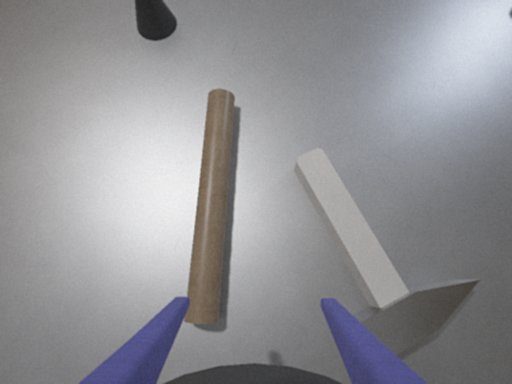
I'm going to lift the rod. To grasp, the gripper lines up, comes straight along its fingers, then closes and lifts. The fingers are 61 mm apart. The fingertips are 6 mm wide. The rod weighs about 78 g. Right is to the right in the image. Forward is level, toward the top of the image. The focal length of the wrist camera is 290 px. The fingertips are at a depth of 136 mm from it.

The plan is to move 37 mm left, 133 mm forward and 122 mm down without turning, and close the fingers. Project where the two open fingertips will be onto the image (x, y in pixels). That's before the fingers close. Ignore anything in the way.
(187, 150) and (248, 150)

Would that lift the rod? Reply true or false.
true

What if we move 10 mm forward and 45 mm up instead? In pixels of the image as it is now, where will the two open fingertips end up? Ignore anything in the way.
(162, 281) and (347, 283)

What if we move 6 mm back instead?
(188, 316) and (321, 317)

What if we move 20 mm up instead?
(179, 305) and (331, 306)

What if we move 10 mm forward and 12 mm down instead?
(196, 279) and (314, 280)
